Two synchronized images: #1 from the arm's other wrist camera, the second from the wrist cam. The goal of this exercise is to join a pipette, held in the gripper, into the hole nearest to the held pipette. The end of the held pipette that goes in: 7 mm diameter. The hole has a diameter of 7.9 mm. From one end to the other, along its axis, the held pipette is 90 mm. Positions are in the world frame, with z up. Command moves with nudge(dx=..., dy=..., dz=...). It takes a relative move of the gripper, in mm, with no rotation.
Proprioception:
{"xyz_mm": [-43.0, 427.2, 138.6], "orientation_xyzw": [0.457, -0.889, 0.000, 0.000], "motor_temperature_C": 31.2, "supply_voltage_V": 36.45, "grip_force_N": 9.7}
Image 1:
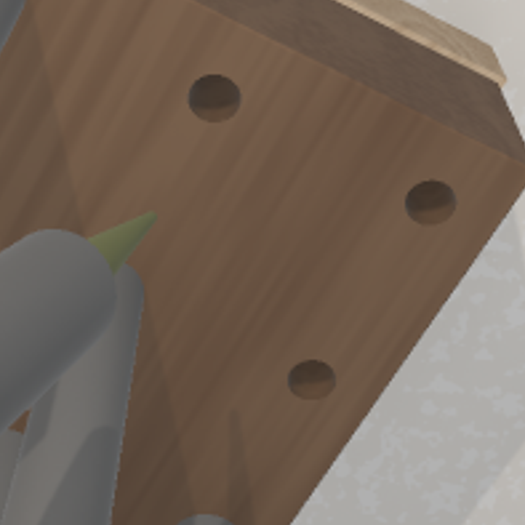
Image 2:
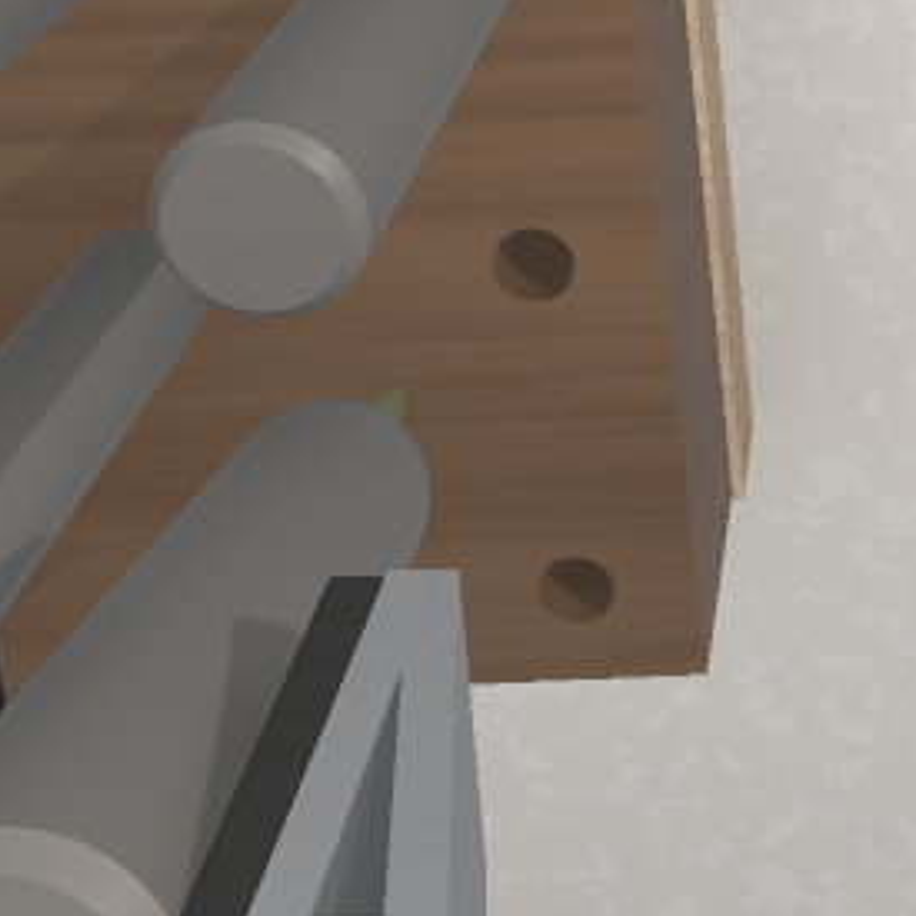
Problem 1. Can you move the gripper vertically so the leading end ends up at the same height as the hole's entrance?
nudge(dx=0.0, dy=0.0, dz=-28.8)
